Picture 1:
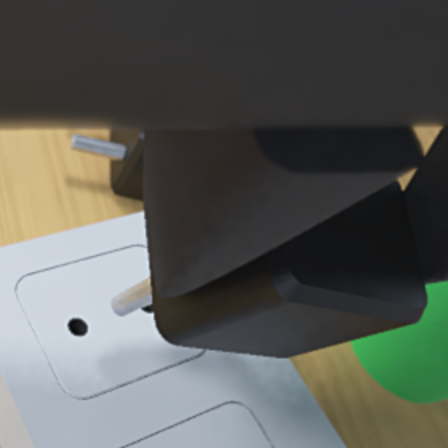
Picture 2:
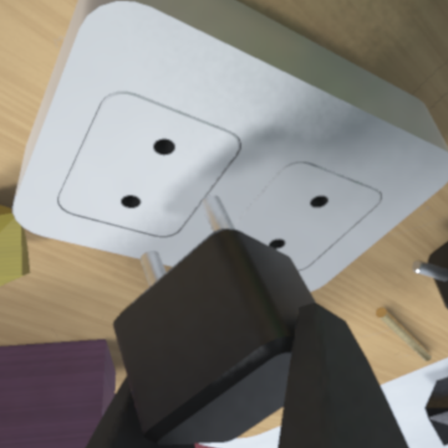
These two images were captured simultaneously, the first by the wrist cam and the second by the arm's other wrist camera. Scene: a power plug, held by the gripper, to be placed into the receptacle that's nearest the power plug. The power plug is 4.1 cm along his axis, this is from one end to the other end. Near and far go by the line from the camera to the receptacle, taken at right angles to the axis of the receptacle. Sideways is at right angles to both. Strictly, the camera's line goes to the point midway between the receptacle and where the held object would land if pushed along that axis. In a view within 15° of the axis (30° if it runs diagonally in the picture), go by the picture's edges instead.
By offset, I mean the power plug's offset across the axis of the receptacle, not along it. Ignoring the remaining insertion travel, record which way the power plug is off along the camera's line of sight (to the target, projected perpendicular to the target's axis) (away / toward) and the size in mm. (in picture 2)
Away, 2.6 mm

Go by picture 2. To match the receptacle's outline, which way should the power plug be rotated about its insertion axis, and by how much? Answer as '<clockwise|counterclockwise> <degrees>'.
counterclockwise 20

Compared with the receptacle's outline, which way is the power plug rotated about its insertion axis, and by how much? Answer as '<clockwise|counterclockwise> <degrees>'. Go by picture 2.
clockwise 20

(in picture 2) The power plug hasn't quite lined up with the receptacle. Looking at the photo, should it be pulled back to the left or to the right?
It should be pulled back to the left.

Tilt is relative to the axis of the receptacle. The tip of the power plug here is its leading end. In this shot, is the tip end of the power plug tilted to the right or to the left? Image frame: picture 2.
It's tilted to the left.

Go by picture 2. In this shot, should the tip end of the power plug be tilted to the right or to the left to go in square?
It should be tilted to the right.

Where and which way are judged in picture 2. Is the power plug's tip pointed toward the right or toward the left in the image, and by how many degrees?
Toward the left, 15°
